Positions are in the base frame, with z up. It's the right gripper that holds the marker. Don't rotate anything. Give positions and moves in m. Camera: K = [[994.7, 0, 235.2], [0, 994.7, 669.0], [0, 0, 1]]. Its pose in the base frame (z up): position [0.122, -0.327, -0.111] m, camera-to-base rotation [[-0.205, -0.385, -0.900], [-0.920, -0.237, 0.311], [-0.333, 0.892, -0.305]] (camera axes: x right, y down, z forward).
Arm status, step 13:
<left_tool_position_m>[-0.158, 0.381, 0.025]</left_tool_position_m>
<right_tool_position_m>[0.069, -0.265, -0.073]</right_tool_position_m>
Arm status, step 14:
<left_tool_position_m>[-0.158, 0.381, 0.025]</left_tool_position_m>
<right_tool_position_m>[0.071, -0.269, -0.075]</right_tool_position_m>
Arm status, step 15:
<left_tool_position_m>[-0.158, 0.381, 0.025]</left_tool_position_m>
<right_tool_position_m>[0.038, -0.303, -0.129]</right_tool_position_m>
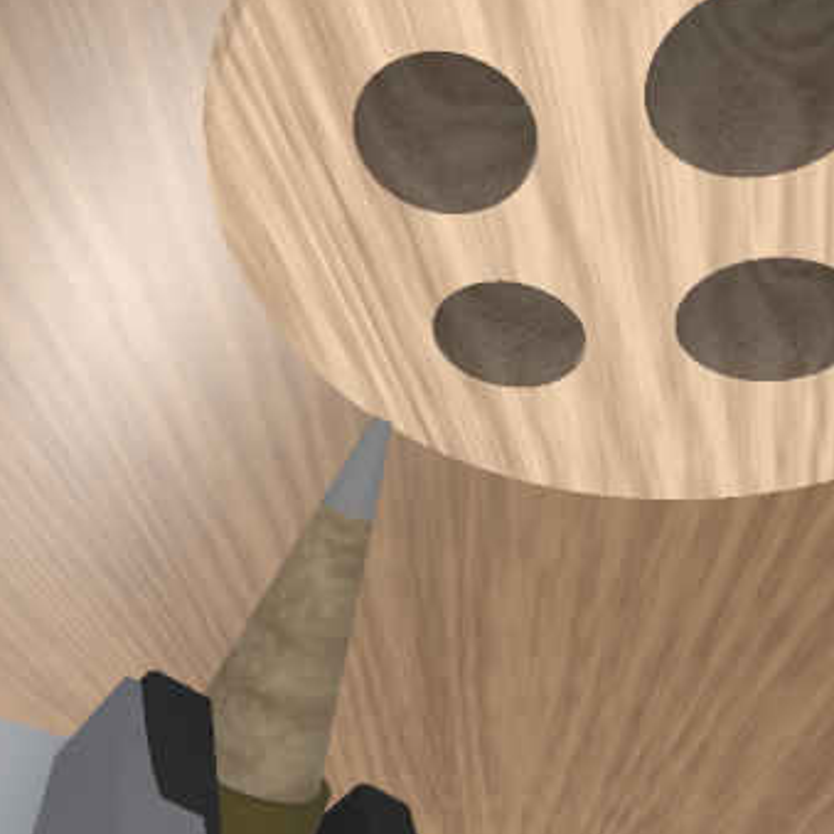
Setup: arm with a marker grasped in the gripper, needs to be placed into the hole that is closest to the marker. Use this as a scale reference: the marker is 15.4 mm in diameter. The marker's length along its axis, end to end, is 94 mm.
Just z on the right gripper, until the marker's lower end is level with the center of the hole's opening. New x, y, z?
[0.038, -0.303, -0.156]
